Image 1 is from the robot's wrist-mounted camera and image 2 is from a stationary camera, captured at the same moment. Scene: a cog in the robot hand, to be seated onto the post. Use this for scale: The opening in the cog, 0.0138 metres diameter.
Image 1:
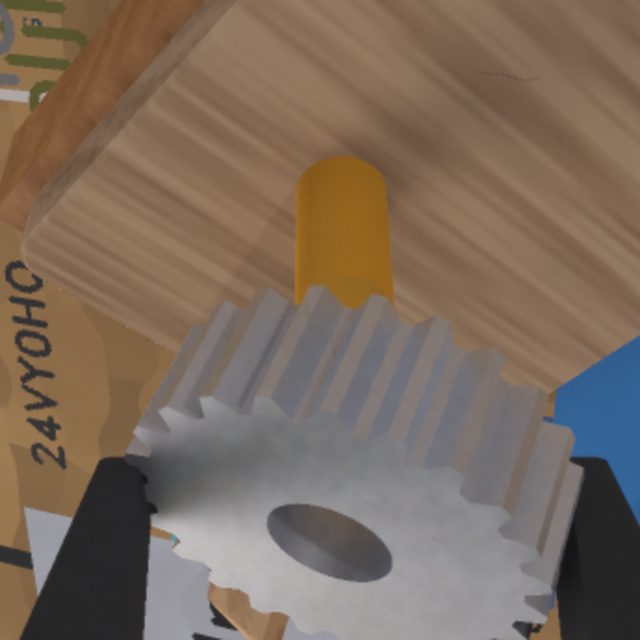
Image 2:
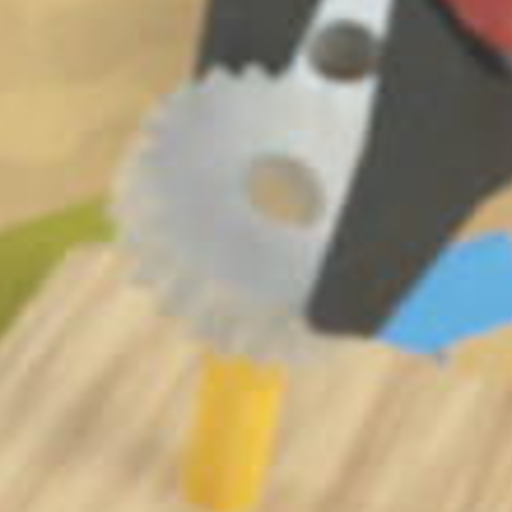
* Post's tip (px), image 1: [344, 312]
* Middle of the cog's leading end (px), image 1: [372, 437]
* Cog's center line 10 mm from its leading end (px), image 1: [342, 511]
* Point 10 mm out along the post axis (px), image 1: [346, 373]
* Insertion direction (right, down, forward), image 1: [0.00, -0.75, 0.66]
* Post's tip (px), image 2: [242, 369]
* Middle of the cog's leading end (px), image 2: [250, 245]
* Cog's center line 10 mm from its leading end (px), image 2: [274, 206]
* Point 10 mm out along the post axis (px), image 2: [254, 315]
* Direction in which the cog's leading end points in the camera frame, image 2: [-0.34, 0.65, 0.68]
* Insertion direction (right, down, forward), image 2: [-0.16, 0.87, 0.46]
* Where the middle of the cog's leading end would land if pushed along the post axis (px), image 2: [226, 360]
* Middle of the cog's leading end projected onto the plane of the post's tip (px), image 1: [366, 302]
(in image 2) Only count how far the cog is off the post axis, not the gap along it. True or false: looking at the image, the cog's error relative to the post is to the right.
False
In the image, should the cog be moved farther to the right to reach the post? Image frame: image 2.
Yes
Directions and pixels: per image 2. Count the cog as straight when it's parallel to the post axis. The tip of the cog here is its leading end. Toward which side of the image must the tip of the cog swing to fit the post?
Right
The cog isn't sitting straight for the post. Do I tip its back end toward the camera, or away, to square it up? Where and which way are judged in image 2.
Away
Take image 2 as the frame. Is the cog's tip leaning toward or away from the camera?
It's leaning away from the camera.
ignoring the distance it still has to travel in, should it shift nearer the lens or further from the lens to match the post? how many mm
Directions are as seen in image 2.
nearer the lens, 1.5 mm
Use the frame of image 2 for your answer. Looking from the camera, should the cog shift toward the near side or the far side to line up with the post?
Near side
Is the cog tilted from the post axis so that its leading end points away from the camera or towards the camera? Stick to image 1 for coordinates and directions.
Towards
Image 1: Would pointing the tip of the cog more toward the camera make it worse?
Yes
